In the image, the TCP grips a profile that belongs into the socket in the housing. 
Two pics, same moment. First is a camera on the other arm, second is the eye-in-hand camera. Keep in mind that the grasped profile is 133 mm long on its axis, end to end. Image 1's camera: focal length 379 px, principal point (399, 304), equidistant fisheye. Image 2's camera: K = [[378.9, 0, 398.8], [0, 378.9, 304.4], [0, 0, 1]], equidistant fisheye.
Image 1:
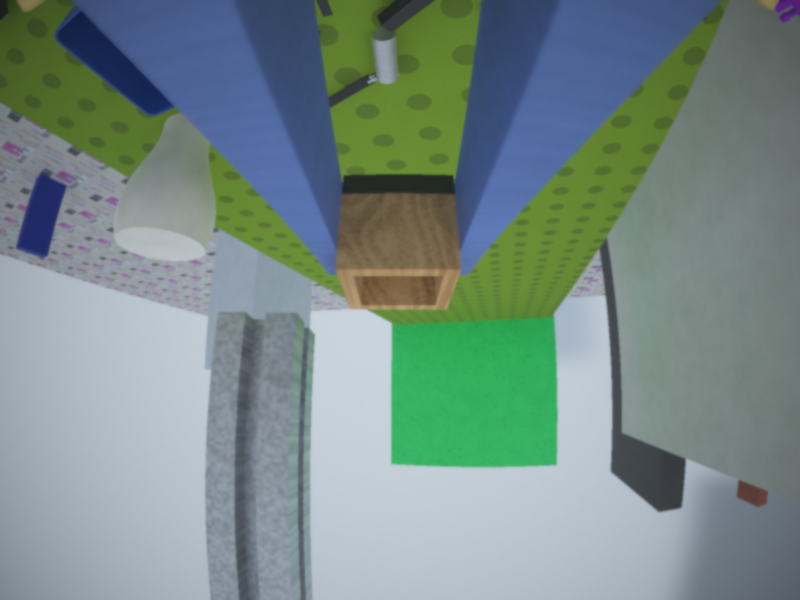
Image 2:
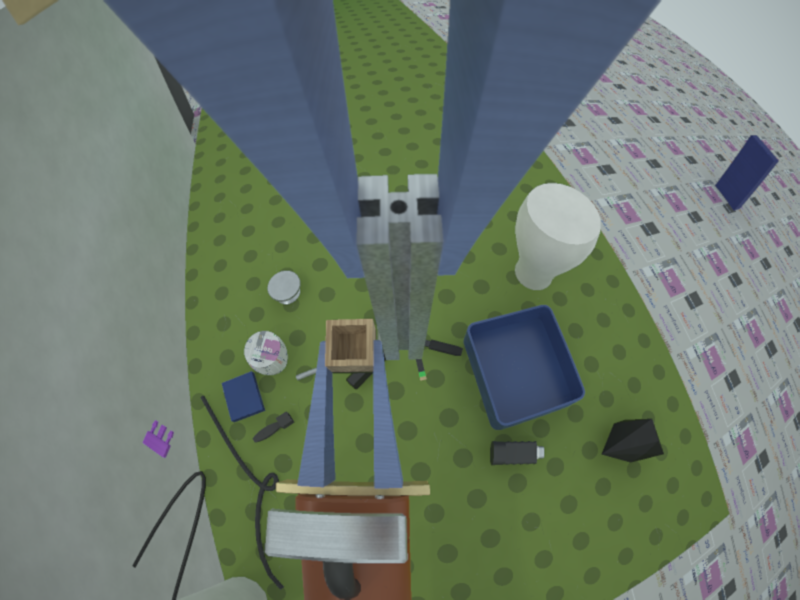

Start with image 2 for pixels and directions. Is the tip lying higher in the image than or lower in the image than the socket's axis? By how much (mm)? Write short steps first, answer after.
Tip at (403, 342), socket at (348, 342)
Gap along the axis ≈ 9.9 mm
Pushed straight in, it lands at (403, 346)
Its miss has a component of 4.2 px toward the bottom of the picture
Scale that way ≈ 1.63 px/mm
Offset = 4.2 / 1.63 = 2.6 mm
Answer: Lower, 2.6 mm

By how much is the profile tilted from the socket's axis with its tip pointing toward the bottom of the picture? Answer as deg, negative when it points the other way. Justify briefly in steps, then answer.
Tip at (403, 342)
50 mm back along its center line: (402, 314)
If it were straight, that would be at (402, 314)
The difference has a component of 0.0 px toward the top of the picture
At about 2.15 px/mm, that's 0.0 / 2.15 = 0.0 mm
Its rear end leans asin(0.0 / 50) = 0° that way
Answer: 0

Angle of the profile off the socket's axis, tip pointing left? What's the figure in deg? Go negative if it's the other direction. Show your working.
Tip at (403, 342)
50 mm back along its center line: (402, 314)
If it were straight, that would be at (402, 314)
The difference has a component of 0.0 px right
At about 2.26 px/mm, that's 0.0 / 2.26 = 0.0 mm
Its rear end leans asin(0.0 / 50) = 0° that way
Answer: 0
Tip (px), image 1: (269, 324)
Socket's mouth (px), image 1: (398, 292)
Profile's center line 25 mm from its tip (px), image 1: (262, 423)
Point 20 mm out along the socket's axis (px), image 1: (398, 368)
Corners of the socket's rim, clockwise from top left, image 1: (352, 275), (443, 275), (435, 305), (361, 305)
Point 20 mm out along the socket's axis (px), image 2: (343, 333)
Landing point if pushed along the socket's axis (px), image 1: (273, 287)

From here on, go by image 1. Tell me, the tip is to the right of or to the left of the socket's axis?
Left
